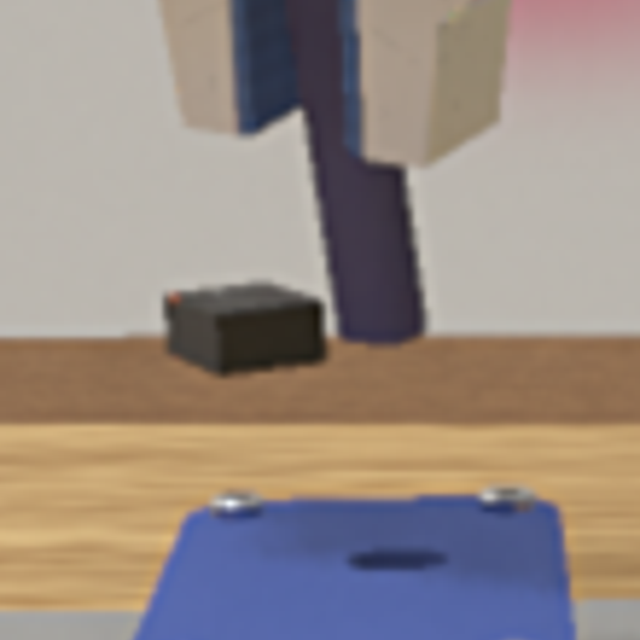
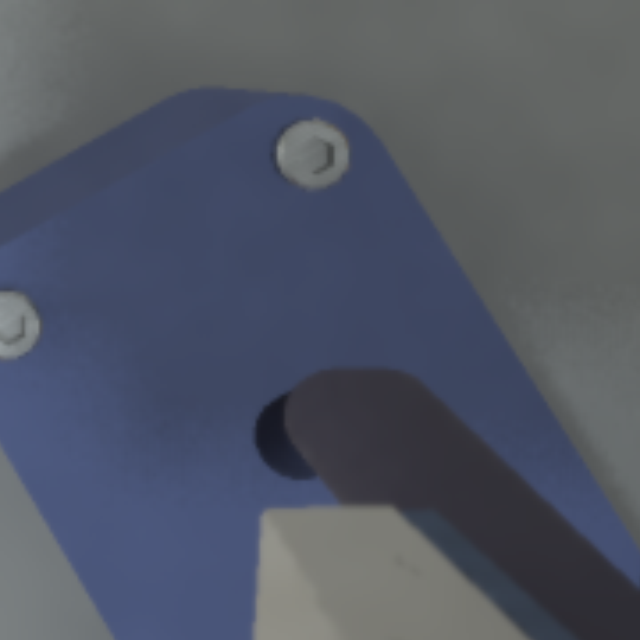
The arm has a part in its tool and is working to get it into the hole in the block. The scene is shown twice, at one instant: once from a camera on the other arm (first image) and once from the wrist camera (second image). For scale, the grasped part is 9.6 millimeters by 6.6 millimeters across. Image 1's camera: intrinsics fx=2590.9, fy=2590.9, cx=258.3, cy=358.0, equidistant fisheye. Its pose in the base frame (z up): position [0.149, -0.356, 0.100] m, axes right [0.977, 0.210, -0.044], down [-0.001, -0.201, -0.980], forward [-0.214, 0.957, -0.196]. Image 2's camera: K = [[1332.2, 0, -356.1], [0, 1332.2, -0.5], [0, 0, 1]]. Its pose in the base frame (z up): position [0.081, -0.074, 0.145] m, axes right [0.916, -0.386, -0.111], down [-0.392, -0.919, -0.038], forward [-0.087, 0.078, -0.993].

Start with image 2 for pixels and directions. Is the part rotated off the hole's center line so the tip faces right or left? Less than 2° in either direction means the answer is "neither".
neither
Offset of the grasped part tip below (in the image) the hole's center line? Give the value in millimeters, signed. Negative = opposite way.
-6.6
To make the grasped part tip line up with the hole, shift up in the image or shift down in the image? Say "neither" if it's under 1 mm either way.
down
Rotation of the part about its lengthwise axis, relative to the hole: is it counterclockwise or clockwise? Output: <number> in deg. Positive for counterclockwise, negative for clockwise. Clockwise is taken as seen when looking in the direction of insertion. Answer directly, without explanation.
-30
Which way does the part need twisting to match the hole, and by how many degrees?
Counterclockwise, 30°
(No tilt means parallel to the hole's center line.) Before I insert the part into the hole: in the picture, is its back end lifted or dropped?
Dropped
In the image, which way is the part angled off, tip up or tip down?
Tip up
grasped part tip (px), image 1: (382, 333)
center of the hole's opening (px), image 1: (396, 560)
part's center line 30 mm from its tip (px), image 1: (339, 40)
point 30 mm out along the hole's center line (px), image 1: (386, 254)
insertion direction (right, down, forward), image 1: [0.04, 0.98, 0.20]
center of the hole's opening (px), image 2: (315, 427)
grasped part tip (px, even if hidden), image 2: (356, 412)
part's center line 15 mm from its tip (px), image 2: (473, 541)
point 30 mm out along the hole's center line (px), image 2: (514, 571)
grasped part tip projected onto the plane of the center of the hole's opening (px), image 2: (249, 343)
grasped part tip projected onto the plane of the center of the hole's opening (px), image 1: (389, 537)
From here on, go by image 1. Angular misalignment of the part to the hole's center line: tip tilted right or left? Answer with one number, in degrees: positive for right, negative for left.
6
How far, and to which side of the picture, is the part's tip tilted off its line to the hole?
6° to the right
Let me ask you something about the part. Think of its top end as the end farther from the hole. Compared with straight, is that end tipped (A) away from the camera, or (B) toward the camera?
B
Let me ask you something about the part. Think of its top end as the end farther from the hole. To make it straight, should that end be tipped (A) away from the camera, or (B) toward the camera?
A
